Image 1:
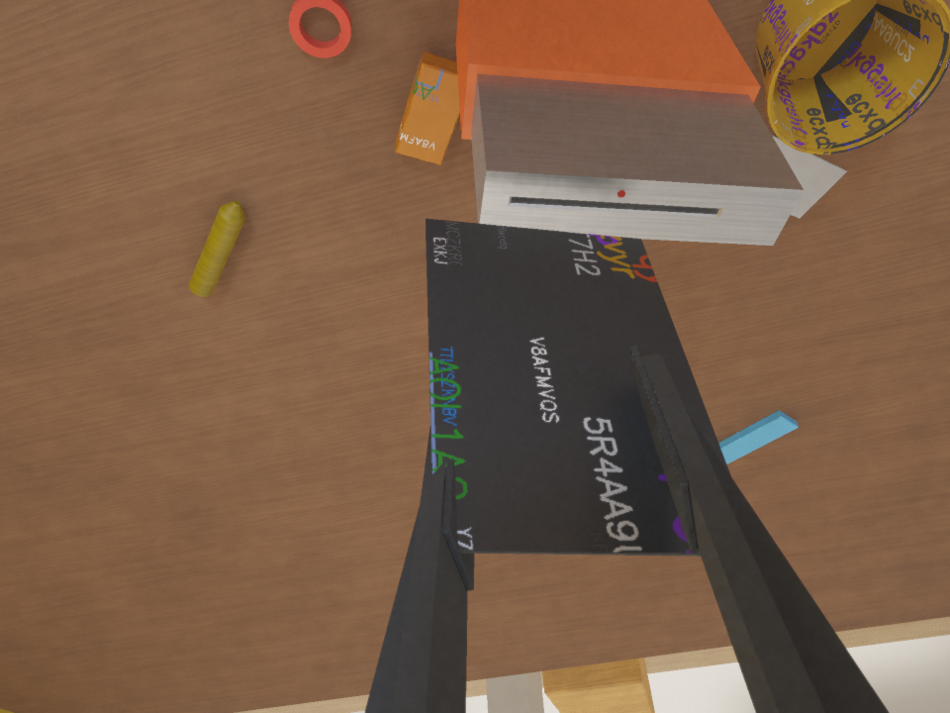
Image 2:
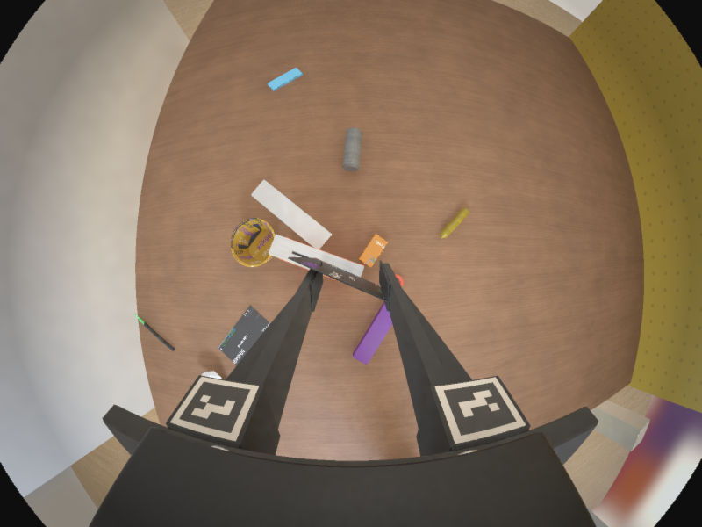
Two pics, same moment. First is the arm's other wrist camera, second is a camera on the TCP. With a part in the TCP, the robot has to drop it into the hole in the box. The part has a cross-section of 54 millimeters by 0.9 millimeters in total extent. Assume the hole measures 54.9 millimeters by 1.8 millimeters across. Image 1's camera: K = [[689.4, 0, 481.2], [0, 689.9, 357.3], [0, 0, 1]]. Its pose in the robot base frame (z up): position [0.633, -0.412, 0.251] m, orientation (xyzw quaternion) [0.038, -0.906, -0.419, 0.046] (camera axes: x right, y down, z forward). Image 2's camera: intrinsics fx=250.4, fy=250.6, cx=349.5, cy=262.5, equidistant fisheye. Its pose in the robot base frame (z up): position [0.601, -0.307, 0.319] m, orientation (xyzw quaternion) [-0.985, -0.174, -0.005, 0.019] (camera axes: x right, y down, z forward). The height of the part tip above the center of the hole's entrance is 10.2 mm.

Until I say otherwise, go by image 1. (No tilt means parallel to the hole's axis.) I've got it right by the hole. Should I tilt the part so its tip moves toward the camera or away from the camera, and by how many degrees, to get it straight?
Tip toward the camera, 2.8°

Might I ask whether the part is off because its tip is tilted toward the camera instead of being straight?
No

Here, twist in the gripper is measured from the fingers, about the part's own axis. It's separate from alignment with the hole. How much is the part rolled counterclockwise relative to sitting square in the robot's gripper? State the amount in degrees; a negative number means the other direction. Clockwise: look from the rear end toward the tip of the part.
-23.9

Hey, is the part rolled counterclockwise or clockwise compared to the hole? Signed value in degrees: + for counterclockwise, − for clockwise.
-3.4

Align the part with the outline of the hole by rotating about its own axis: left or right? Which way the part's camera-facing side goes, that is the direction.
Left

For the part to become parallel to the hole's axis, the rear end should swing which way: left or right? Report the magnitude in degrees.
2.0° left

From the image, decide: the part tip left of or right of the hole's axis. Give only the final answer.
Left

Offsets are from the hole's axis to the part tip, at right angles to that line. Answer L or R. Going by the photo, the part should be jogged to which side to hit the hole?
R

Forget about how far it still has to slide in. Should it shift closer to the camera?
No

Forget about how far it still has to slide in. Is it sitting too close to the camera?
Yes
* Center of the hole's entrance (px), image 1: (616, 207)
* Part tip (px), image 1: (535, 229)
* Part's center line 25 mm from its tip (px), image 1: (550, 298)
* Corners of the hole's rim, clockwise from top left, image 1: (514, 198), (718, 210), (715, 215), (513, 204)
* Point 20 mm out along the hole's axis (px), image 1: (631, 259)
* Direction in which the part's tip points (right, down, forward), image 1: [-0.07, -0.72, 0.69]
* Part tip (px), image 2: (346, 271)
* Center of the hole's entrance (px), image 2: (321, 263)
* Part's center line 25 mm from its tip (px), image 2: (345, 273)
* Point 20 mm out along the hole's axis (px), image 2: (319, 262)
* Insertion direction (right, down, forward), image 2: [-0.02, 0.04, 1.00]
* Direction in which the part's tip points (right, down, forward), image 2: [0.02, -0.01, 1.00]
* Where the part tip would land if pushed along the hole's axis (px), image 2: (346, 271)
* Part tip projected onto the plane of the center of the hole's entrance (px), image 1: (531, 203)
